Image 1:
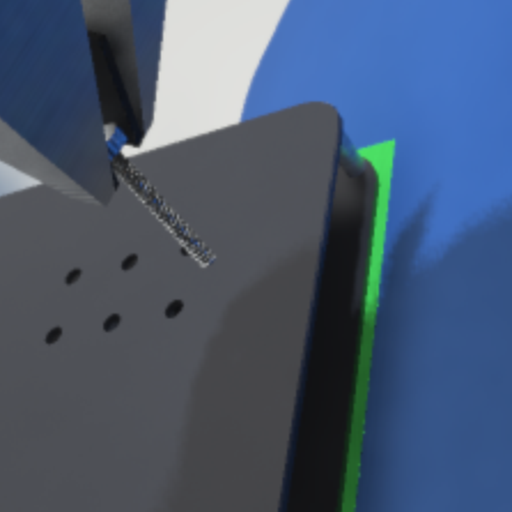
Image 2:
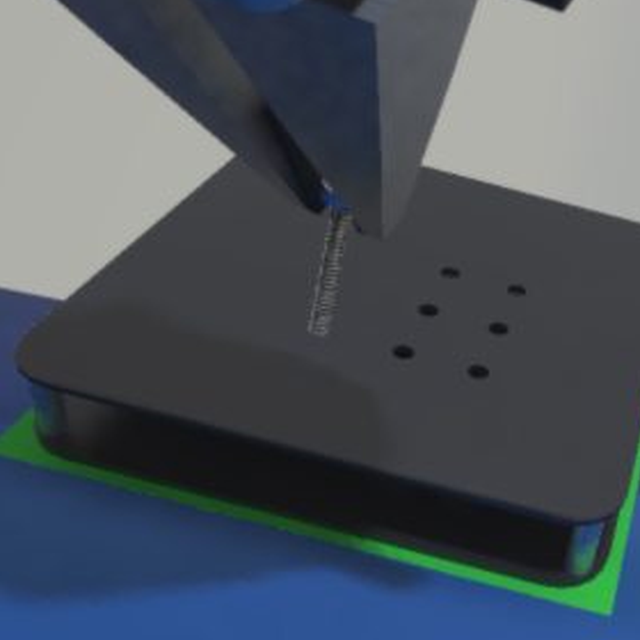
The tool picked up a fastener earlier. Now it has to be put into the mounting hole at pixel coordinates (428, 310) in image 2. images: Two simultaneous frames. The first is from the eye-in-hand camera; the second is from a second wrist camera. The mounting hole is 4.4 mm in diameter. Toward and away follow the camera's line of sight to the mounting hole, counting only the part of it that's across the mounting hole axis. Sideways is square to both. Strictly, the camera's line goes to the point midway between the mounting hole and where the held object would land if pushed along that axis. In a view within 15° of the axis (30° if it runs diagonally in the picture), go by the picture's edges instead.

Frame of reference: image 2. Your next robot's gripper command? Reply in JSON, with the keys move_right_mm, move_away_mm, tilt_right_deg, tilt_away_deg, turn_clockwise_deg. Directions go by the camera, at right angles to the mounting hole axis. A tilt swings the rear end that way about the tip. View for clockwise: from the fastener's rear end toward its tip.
{"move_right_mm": 19.8, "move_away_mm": 33.4, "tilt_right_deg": -9, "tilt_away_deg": -3, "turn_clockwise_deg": 0}

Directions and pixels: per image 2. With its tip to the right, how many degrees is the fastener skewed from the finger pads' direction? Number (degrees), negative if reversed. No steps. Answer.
-6
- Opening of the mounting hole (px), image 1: (111, 322)
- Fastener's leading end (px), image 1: (208, 261)
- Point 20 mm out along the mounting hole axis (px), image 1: (43, 264)
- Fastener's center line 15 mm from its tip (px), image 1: (150, 197)
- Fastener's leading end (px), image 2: (317, 331)
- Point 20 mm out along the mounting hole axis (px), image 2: (435, 228)
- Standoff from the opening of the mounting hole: 18.7 mm
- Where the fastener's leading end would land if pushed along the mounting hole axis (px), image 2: (318, 413)
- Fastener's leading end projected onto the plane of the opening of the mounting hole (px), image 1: (266, 321)

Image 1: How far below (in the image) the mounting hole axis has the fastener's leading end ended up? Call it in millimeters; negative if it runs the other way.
-20.1

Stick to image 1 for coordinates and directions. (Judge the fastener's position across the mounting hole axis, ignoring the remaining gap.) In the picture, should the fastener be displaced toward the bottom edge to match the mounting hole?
Yes
